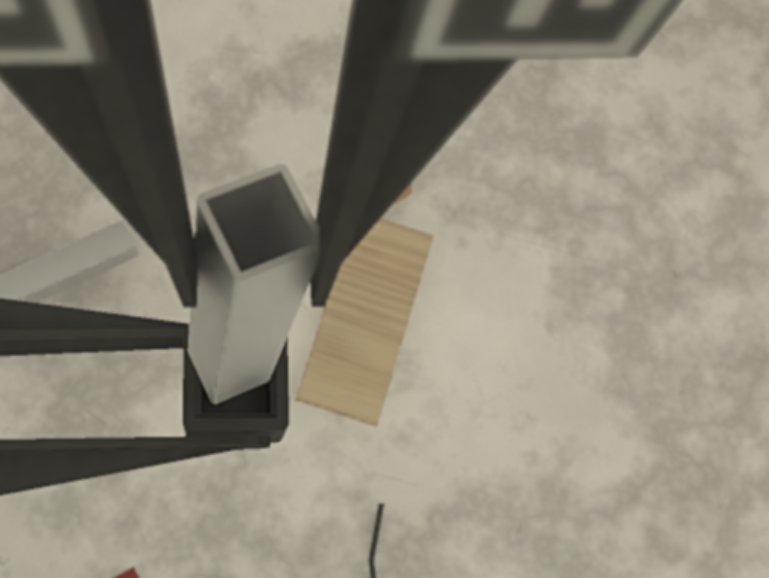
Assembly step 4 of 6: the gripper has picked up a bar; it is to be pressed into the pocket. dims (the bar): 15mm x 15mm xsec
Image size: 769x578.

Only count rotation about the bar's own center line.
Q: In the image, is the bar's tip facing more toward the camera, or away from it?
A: Away
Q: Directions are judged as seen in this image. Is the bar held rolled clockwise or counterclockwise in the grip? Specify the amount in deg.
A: Counterclockwise, 25 deg
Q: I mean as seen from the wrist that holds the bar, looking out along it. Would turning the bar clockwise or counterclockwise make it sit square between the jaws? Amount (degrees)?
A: Clockwise, 25 deg
